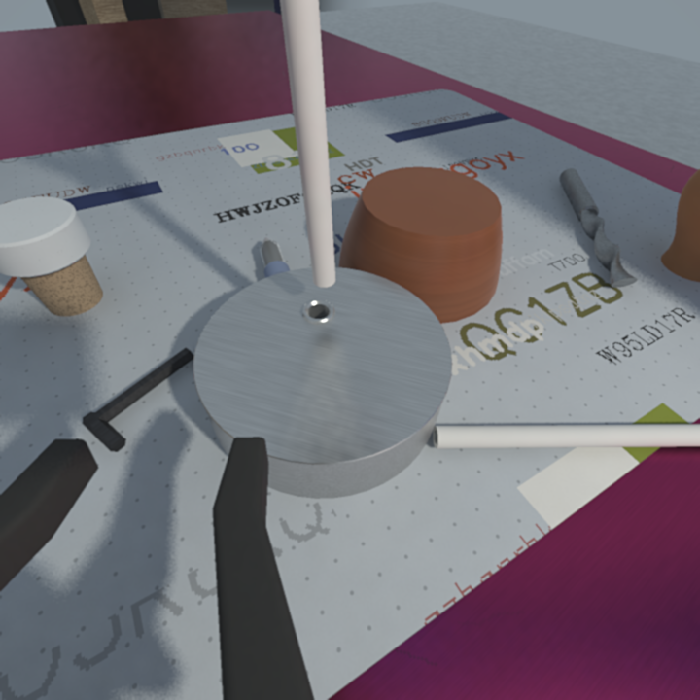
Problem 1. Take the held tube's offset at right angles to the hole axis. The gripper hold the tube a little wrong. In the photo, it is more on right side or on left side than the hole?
Right side
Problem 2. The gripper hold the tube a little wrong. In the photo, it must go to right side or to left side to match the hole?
Left side
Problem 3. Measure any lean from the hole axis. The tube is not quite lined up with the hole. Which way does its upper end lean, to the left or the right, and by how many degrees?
To the left, 3.0°
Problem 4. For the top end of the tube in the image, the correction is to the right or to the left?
right
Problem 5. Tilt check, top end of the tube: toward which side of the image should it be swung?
Right
